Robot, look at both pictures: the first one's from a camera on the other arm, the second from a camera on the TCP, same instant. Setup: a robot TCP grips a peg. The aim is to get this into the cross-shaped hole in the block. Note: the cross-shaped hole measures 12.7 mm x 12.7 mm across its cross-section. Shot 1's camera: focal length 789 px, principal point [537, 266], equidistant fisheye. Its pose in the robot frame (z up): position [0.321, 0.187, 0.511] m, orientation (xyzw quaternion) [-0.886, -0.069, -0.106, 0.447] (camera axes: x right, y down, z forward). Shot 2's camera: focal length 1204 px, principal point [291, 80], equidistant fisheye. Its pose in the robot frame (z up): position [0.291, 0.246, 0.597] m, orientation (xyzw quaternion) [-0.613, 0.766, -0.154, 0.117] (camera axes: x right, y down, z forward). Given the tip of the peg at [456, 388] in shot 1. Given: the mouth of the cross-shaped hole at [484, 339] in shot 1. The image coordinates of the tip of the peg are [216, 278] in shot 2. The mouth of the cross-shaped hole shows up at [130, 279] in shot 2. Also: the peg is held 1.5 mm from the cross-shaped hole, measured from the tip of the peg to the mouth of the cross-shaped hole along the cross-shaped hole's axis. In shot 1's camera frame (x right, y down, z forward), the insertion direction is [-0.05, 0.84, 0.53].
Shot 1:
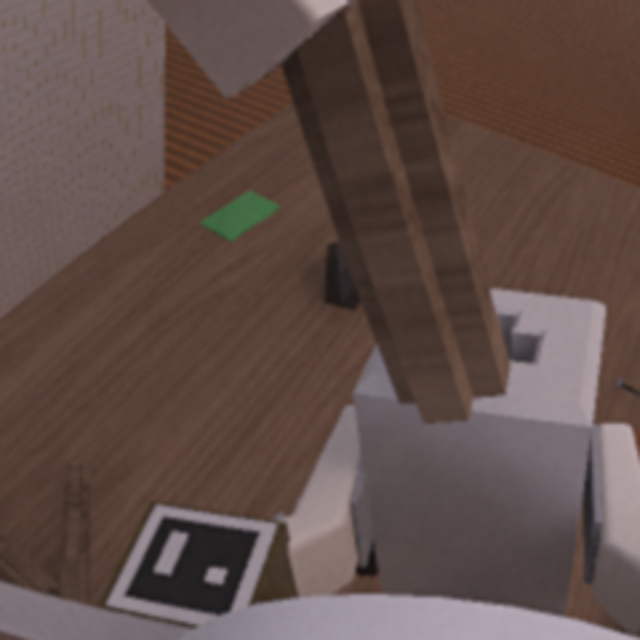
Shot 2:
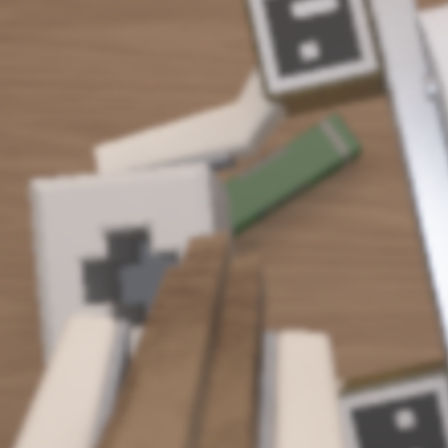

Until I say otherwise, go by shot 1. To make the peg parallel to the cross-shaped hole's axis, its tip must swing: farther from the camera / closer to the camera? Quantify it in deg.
Farther, 3 deg

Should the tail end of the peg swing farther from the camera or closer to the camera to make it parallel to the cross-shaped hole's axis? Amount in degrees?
Closer, 3 deg

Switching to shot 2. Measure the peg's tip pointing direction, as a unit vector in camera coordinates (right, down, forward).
[-0.01, -0.07, 1.00]

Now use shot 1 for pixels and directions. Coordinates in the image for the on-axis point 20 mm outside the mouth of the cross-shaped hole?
[487, 188]

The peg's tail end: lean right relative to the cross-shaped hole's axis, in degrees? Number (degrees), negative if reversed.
-14

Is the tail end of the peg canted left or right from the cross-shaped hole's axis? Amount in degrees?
Left, 14 deg

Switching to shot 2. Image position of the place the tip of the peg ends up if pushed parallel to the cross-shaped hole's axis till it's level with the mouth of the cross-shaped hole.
[217, 278]

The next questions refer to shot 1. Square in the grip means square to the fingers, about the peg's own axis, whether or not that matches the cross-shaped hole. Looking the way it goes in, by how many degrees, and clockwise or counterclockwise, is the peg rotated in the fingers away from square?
It's rotated 13° counterclockwise away from square.

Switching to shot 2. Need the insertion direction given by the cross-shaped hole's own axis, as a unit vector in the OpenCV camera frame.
[0.01, 0.17, 0.98]

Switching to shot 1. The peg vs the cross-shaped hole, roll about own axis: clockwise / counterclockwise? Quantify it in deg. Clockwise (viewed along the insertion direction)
Counterclockwise, 3 deg

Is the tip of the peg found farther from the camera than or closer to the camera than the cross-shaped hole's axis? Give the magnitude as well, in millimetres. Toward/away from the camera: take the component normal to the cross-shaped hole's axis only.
Closer, 10.6 mm

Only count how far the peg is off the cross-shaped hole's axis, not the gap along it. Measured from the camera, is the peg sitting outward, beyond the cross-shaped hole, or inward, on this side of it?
Inward

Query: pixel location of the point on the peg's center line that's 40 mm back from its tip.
[344, 20]

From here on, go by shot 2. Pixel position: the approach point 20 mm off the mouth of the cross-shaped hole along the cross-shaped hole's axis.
[103, 277]

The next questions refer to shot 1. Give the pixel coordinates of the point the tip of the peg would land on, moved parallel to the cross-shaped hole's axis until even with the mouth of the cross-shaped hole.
[456, 398]

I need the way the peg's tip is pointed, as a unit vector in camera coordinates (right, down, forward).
[0.19, 0.85, 0.50]

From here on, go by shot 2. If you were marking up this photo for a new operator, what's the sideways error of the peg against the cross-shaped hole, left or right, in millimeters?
Right, 11.0 mm

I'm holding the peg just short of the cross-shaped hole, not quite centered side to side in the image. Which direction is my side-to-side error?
Rightward.
